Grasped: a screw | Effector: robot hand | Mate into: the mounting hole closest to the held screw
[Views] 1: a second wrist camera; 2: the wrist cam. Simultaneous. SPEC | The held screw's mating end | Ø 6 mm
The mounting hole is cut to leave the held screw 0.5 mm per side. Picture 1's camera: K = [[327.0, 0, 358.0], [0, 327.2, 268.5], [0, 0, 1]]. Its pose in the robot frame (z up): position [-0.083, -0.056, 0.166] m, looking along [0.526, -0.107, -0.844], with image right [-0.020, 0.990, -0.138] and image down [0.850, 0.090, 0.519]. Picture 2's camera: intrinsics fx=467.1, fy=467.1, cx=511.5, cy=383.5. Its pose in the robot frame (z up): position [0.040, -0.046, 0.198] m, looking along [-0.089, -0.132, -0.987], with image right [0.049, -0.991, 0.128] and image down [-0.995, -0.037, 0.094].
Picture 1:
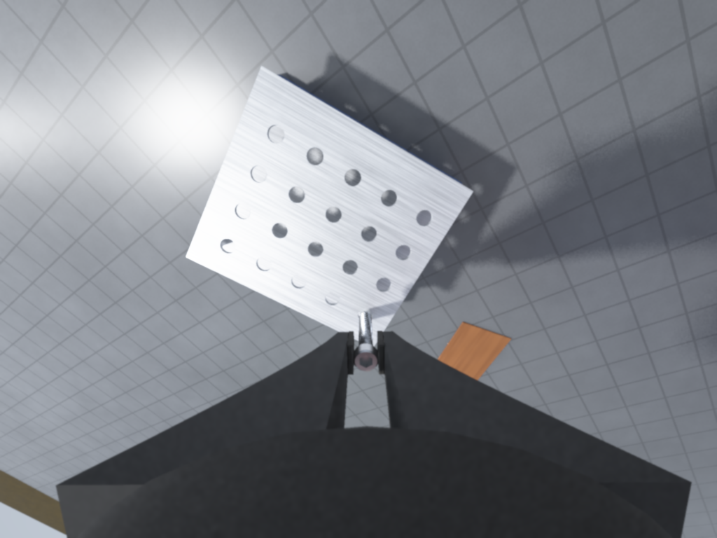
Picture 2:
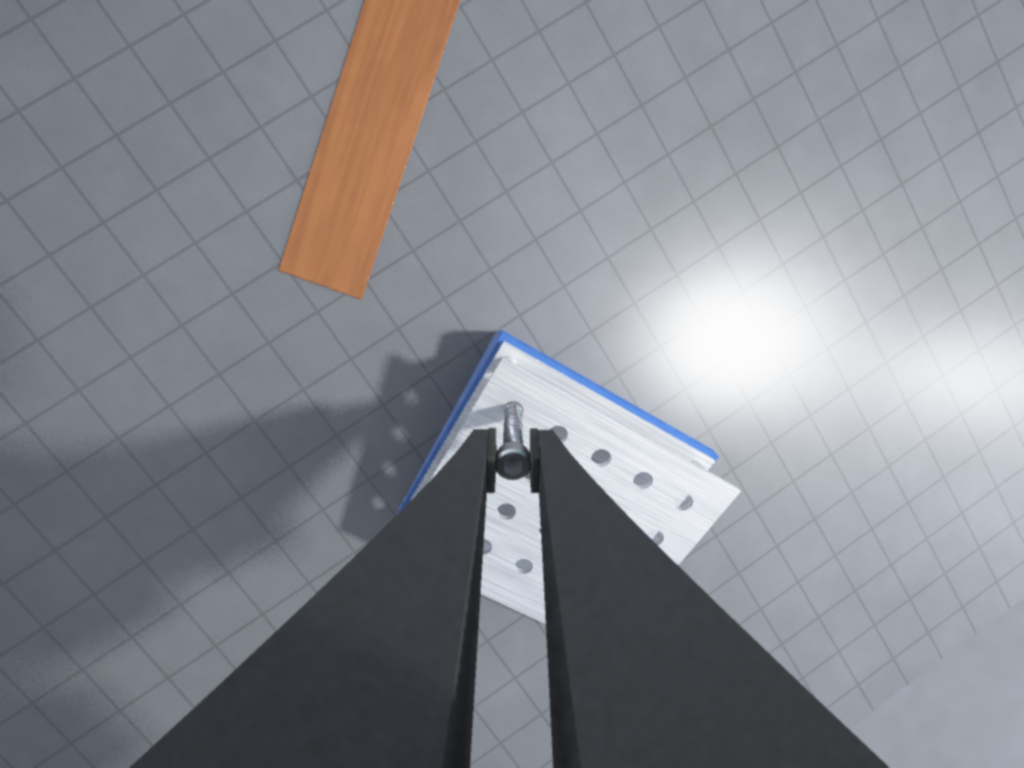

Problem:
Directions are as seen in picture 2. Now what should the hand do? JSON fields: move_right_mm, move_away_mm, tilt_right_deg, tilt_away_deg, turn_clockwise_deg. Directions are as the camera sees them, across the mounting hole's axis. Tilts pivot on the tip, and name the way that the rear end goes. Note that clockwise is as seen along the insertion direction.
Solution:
{"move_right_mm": -0.1, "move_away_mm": 0.1, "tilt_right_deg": 0, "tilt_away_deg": 0, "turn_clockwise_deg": 0}
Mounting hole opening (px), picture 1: (365, 315)
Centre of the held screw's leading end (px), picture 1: (365, 316)
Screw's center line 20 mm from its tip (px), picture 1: (365, 338)
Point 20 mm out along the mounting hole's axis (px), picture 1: (365, 336)
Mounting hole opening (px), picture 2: (513, 410)
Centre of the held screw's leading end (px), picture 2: (513, 412)
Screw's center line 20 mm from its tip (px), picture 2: (513, 438)
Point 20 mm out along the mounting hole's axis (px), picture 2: (512, 436)
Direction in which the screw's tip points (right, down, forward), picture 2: [0.00, -0.32, 0.95]
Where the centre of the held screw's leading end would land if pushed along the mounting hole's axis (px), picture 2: (513, 410)
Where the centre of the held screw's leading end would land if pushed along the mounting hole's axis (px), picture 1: (365, 315)

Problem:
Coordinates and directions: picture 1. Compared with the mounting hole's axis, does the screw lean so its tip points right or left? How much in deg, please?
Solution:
0.0°

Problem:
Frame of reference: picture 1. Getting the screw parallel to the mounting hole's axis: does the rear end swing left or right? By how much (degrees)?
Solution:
0.0°
